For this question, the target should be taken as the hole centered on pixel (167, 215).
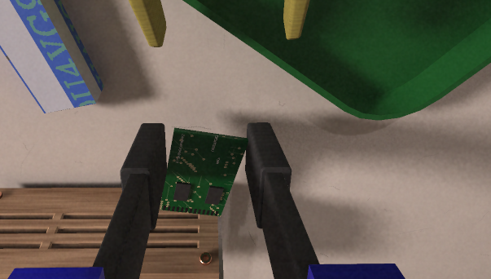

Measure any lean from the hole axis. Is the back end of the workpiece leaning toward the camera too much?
Yes

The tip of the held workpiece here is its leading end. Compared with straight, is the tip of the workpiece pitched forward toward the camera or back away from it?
The tip is pitched back away from the camera.

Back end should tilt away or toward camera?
away

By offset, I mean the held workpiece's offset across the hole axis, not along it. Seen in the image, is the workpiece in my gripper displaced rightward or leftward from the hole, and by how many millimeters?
Rightward, 10.9 mm

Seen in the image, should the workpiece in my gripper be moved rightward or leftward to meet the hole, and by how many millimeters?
Leftward, 10.9 mm

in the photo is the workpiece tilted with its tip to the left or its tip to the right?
left

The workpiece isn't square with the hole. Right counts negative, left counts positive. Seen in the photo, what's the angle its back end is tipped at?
-11°

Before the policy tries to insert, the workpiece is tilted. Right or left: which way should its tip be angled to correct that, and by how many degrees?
Right, 11 degrees
